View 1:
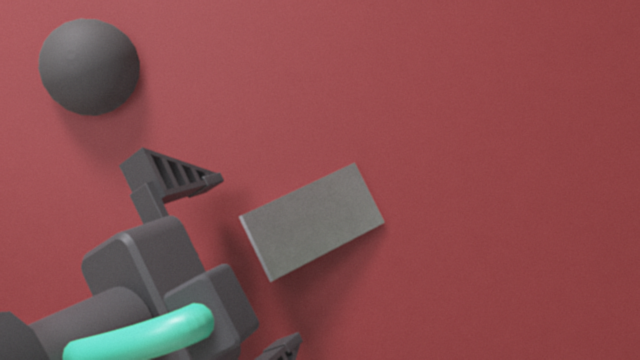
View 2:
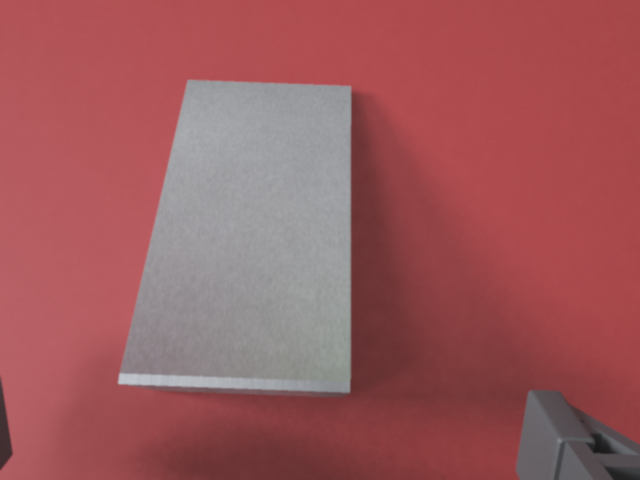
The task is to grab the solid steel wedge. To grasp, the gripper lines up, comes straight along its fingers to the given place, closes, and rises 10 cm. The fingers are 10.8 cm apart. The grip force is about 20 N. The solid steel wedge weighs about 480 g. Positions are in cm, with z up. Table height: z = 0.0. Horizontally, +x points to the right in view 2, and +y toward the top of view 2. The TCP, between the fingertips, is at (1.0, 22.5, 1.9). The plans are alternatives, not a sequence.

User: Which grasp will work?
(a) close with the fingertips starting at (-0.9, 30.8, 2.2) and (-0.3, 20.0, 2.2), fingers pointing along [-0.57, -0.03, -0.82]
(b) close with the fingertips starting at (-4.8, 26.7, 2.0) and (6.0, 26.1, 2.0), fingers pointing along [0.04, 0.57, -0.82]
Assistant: (b)

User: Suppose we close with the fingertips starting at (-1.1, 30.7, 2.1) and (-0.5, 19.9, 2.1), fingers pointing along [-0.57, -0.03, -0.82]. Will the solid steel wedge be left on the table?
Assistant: Yes.

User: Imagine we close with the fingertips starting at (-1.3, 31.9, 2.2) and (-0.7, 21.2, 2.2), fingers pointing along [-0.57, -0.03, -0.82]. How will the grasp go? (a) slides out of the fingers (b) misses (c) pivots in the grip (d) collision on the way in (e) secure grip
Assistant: a

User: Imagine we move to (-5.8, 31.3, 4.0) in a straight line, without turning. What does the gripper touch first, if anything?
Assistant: Nothing

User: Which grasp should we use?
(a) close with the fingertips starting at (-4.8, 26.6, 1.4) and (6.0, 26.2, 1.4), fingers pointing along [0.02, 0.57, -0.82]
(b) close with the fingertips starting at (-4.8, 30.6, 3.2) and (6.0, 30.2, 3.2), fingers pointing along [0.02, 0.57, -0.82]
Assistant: (a)

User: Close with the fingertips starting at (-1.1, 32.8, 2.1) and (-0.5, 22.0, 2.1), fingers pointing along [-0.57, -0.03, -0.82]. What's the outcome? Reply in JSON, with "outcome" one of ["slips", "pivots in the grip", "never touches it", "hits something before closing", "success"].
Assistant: {"outcome": "slips"}

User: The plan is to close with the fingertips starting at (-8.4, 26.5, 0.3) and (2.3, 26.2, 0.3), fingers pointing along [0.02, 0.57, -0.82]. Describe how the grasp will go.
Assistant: A finger hits the solid steel wedge on the way in.

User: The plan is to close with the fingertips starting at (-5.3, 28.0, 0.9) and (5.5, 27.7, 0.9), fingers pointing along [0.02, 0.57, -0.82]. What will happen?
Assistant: It's held firmly, and lifts cleanly.

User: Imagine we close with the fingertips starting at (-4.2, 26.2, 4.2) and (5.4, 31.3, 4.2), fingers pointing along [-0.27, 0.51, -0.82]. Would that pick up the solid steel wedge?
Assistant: No.

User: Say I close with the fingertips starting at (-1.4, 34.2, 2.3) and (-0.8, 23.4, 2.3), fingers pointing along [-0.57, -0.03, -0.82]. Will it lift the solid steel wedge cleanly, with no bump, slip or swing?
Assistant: No
